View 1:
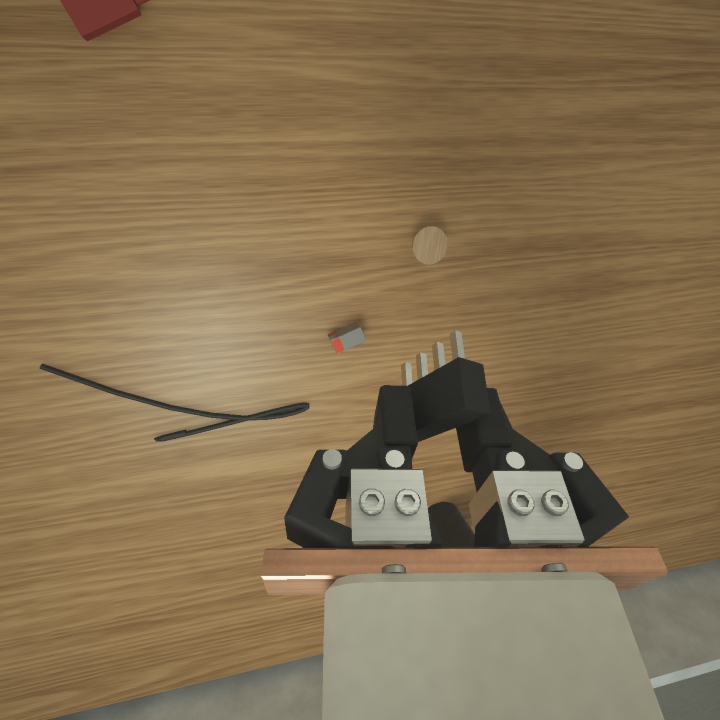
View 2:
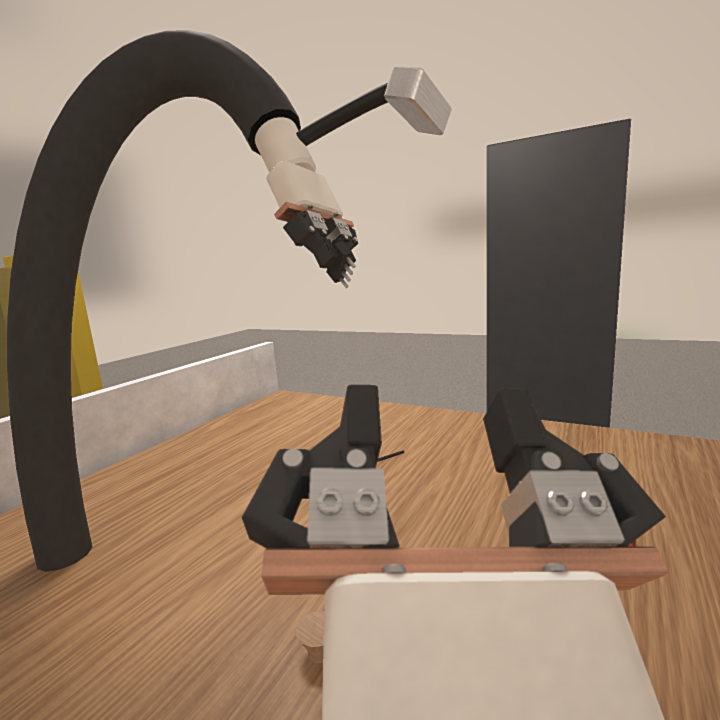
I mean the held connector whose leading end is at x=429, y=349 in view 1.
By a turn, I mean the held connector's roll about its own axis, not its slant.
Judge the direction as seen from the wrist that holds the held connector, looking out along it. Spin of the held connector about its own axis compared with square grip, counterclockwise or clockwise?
clockwise
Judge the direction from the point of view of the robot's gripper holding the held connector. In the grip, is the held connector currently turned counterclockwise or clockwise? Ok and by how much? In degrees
clockwise, 26.1°
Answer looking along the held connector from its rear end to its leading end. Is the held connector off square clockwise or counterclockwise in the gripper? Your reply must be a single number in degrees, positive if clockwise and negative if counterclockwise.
26.1
